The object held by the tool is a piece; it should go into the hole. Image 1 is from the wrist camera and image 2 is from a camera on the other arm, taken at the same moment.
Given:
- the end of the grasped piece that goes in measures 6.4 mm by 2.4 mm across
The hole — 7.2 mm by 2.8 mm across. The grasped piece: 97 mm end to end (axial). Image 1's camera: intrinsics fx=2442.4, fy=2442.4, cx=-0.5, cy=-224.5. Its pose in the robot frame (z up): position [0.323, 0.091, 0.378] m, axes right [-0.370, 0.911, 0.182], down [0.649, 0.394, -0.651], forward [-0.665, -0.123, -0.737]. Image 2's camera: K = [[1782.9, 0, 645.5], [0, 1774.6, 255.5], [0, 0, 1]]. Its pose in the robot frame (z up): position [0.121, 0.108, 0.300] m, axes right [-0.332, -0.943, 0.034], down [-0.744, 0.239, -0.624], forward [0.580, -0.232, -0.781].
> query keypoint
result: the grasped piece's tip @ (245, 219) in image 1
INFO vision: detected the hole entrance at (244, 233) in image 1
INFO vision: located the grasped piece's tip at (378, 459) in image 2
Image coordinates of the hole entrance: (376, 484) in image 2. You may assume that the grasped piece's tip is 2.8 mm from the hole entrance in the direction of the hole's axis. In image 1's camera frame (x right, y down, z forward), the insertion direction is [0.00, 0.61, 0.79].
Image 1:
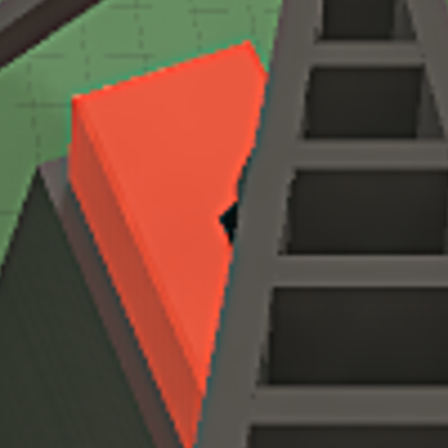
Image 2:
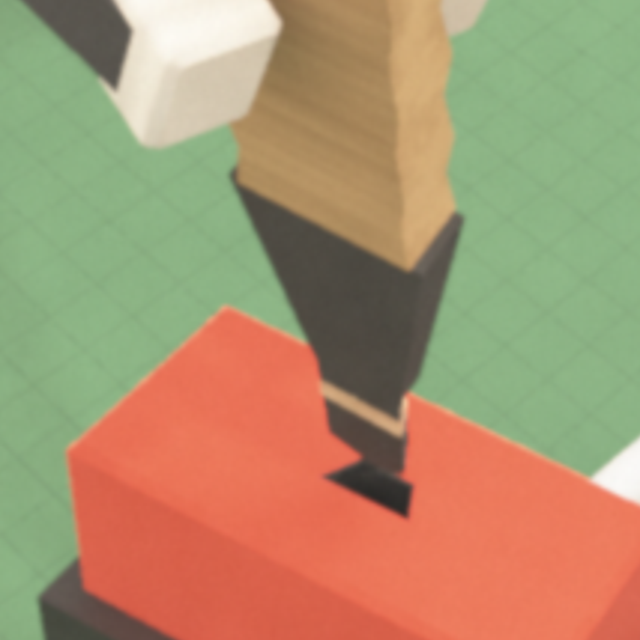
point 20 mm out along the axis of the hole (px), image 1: (262, 127)
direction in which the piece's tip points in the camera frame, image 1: [-0.23, 0.73, 0.64]
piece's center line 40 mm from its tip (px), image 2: (340, 142)
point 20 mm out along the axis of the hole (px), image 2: (383, 284)
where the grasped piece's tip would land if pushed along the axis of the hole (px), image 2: (377, 484)
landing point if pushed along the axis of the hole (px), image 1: (243, 233)
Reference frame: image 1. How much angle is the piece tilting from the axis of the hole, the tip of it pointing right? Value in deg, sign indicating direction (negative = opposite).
-11
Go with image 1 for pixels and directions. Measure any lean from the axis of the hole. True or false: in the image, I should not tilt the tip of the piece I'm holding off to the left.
True
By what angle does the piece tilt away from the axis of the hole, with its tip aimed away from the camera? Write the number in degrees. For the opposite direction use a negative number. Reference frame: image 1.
-14
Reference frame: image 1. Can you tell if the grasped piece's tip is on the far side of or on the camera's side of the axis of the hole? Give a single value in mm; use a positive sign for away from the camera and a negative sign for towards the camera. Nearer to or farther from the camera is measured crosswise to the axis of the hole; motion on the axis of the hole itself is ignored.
0.0
